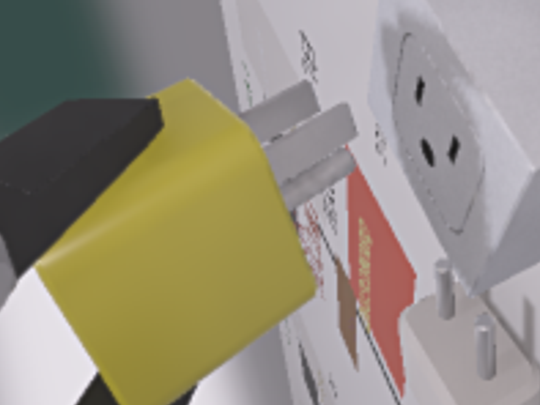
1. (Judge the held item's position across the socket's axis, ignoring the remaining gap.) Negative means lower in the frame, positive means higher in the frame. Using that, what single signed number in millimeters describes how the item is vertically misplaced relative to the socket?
+6 mm

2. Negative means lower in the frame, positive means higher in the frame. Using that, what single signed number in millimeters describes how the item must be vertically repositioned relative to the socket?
-6 mm

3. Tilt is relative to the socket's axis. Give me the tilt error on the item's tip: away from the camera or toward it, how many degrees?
Away from the camera, 5°

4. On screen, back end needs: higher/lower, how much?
Higher, 11°

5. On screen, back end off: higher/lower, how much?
Lower, 11°

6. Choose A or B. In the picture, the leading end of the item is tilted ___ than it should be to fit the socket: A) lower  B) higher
B

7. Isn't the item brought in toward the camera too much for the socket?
No

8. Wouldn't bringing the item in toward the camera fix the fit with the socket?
Yes

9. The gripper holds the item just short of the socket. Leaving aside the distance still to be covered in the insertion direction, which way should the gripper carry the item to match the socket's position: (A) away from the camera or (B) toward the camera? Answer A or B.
B
